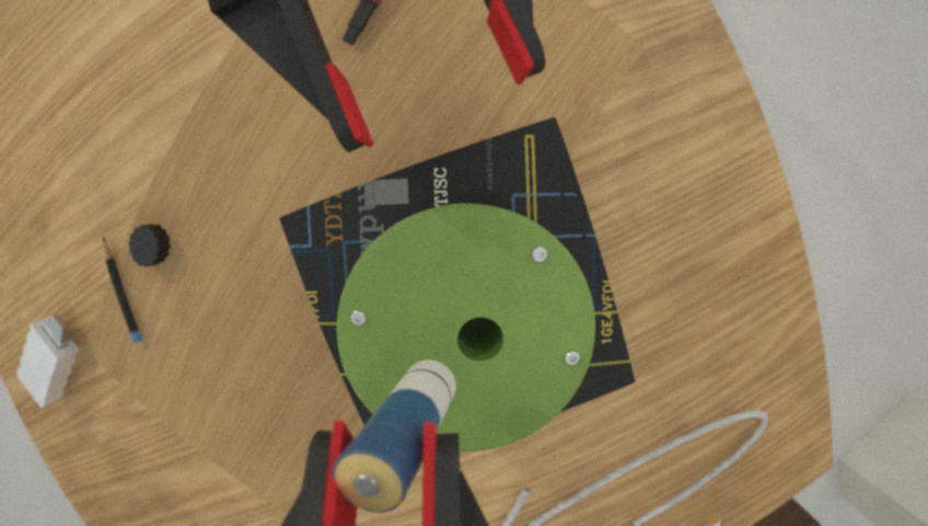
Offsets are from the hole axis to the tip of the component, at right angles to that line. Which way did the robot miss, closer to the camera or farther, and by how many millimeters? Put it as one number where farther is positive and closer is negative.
+5.6 mm
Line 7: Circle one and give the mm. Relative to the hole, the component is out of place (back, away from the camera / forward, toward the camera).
Back, away from the camera, 5.6 mm
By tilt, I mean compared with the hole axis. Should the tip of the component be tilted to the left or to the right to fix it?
The tip should be tilted to the left.
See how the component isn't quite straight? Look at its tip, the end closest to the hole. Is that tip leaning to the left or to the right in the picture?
Right
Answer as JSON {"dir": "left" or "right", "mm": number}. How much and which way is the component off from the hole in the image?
{"dir": "left", "mm": 15.0}
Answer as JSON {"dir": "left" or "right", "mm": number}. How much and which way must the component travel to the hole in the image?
{"dir": "right", "mm": 15.0}
